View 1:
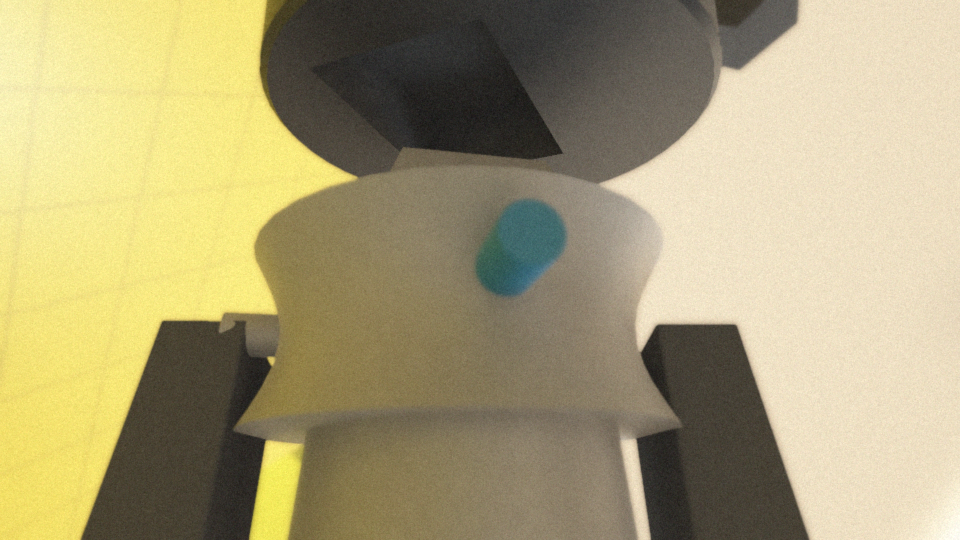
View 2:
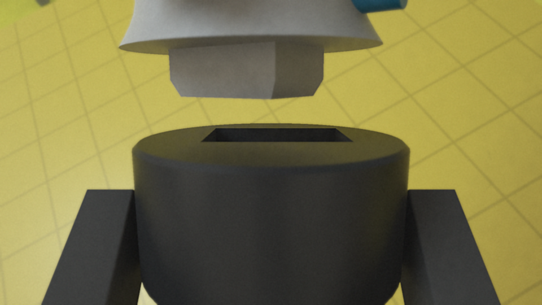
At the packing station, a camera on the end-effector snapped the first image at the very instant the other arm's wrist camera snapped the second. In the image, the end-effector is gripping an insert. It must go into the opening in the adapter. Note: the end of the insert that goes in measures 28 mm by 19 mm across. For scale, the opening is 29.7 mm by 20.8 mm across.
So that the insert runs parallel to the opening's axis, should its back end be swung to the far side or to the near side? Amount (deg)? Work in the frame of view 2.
0°
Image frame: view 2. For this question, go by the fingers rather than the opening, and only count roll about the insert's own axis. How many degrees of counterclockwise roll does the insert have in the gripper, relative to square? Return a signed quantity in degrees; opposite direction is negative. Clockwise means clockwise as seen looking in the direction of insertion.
-10
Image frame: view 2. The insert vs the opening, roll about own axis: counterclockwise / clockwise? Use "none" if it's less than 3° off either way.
Clockwise
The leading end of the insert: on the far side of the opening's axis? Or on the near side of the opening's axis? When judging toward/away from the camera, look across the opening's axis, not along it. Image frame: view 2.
Far side
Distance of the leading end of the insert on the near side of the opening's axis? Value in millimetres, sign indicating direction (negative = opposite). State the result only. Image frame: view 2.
-2.2
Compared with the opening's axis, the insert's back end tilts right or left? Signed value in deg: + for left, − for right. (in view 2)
0
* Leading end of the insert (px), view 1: [456, 198]
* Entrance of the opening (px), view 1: [450, 115]
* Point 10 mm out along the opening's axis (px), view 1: [449, 188]
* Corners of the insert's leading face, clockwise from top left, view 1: [402, 147], [545, 161], [496, 236], [386, 228]
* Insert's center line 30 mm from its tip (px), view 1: [455, 434]
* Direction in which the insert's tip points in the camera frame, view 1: [-0.01, -0.95, 0.32]
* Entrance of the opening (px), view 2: [276, 134]
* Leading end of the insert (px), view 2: [247, 96]
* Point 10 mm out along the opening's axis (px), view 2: [276, 88]
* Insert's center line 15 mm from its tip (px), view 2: [245, 25]
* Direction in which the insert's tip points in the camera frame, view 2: [0.01, 0.98, 0.19]
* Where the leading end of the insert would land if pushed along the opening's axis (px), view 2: [247, 132]
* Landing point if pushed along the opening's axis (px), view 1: [457, 143]
